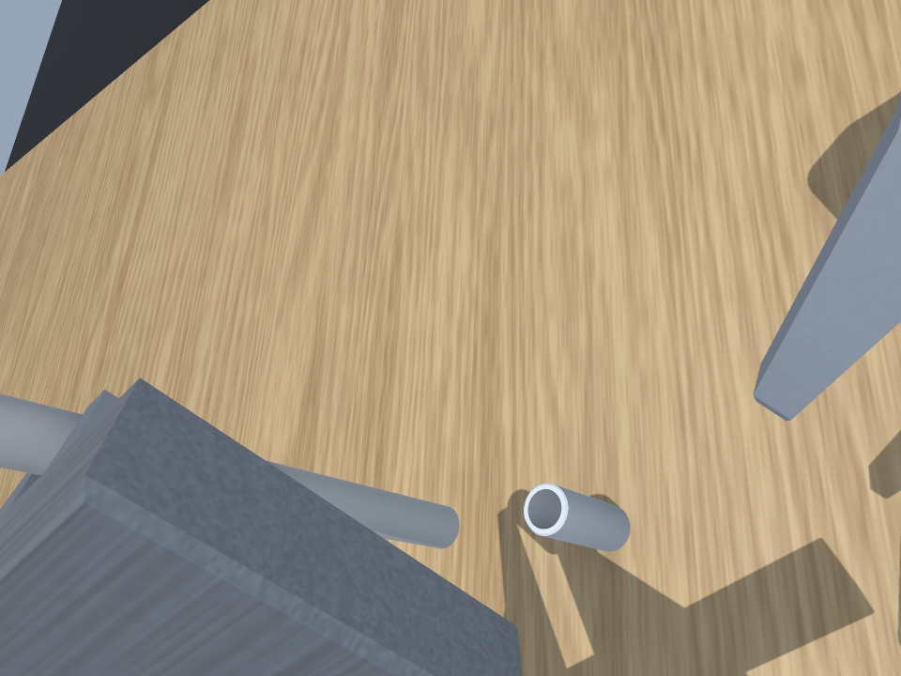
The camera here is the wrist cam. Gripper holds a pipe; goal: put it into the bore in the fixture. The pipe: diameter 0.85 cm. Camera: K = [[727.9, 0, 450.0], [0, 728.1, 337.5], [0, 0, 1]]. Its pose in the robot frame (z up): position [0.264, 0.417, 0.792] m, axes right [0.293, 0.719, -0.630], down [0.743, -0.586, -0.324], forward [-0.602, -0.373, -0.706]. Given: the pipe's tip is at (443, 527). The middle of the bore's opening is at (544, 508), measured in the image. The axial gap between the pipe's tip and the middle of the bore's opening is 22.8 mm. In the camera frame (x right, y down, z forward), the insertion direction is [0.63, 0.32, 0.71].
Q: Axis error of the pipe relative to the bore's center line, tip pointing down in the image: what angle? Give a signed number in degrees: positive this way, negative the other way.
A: 0
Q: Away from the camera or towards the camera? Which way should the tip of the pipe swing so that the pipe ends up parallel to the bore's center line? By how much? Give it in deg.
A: 0°
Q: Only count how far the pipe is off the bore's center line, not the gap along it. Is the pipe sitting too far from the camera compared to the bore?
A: Yes
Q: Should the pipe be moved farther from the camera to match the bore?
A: No
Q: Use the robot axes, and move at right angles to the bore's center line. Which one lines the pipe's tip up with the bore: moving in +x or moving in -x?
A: -x
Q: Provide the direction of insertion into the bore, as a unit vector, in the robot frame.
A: [0.00, 0.00, -1.00]
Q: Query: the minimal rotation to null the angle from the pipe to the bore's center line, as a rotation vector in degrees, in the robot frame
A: [0, 0, 0]
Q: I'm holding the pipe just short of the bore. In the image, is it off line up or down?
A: down
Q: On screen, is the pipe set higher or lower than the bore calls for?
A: lower
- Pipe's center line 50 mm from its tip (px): (235, 482)
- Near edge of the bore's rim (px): (561, 512)
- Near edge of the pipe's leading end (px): (458, 531)
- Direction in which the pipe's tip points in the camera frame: [0.63, 0.32, 0.71]
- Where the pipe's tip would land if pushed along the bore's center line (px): (507, 541)
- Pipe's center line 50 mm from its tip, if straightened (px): (236, 481)
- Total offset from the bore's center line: 11.7 mm
